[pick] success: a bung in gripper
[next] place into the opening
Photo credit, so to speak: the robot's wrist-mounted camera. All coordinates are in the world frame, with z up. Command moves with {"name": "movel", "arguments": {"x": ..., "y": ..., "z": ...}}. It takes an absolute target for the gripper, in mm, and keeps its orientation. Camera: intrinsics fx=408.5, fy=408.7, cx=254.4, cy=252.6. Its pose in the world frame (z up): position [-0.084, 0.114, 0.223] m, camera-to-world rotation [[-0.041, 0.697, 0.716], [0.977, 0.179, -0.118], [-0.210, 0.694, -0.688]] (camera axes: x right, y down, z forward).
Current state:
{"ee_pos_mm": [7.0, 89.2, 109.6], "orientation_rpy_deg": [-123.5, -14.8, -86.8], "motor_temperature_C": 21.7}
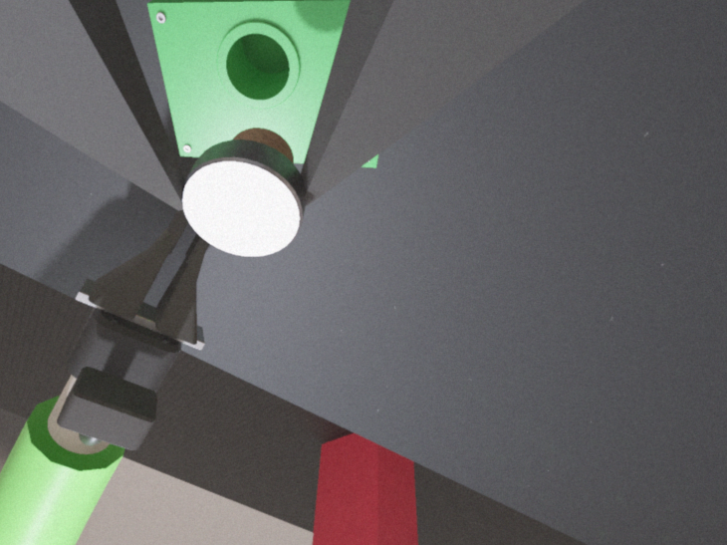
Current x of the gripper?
7.0 mm

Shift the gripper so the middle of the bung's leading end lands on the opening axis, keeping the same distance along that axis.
{"name": "movel", "arguments": {"x": -5.8, "y": 76.4, "z": 109.6}}
